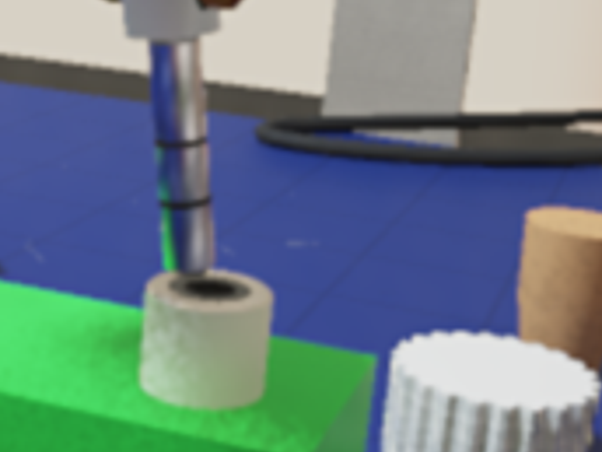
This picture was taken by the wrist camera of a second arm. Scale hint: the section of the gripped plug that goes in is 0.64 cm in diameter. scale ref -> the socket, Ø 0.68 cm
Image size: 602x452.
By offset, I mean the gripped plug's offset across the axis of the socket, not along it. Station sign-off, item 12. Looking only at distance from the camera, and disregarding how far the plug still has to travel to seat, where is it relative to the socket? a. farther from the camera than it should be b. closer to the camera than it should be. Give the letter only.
b
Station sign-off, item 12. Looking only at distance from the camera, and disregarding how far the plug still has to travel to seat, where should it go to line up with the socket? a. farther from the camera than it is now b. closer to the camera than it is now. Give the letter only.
a
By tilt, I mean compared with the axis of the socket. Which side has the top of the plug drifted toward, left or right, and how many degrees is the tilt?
Left, 8°
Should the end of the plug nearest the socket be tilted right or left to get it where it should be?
left
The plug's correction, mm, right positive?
2.6 mm
